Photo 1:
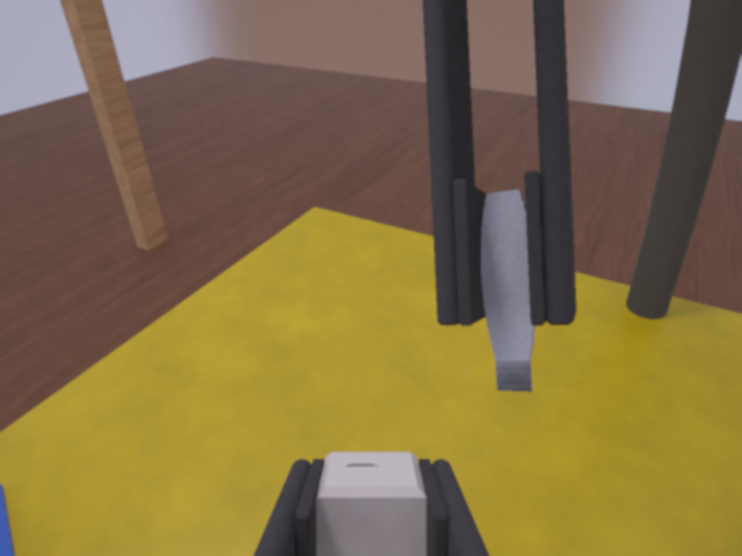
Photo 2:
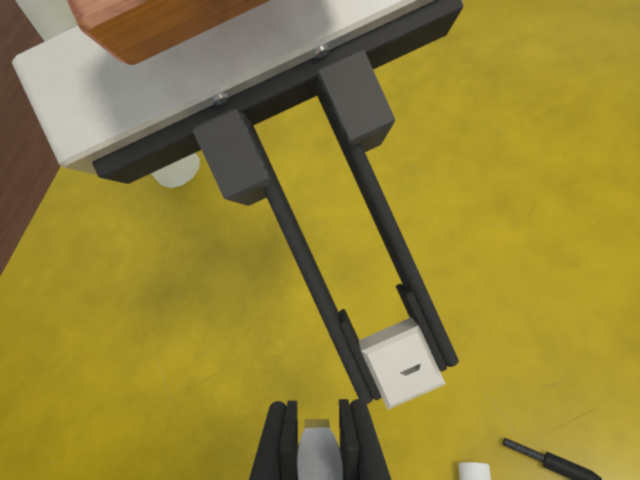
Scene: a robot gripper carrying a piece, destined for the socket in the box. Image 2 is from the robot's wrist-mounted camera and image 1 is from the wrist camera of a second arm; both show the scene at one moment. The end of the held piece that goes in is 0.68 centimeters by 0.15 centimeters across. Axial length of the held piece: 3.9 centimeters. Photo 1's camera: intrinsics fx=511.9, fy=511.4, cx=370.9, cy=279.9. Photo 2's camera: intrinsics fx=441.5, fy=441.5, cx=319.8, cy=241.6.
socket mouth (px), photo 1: (362, 465)
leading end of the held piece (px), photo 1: (515, 390)
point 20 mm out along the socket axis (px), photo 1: (362, 368)
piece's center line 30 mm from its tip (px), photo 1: (506, 239)
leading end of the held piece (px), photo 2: (316, 421)
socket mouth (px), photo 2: (411, 370)
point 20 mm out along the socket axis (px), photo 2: (424, 392)
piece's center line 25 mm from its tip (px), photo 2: (319, 470)
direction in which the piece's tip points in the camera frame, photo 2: [-0.03, -0.03, 1.00]
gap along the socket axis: 16.1 mm
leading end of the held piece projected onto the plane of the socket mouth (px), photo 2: (318, 400)
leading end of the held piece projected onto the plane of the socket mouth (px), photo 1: (514, 471)

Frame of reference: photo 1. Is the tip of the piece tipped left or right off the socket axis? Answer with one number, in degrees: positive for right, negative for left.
3

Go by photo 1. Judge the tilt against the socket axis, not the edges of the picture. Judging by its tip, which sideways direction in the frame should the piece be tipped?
Left

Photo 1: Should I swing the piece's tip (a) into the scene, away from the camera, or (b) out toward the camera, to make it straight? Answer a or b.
a

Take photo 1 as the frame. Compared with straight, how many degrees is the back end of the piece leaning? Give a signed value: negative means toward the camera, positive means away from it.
+2°

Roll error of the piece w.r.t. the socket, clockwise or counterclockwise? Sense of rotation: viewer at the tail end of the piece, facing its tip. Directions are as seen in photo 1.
clockwise

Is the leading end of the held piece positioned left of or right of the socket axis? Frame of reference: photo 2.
left

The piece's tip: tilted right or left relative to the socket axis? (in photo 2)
left

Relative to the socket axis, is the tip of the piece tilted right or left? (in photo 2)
left

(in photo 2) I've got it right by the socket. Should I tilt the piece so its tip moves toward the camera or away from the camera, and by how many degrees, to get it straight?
Tip away from the camera, 2°

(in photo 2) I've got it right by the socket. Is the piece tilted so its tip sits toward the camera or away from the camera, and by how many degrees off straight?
Tip toward the camera, 2°
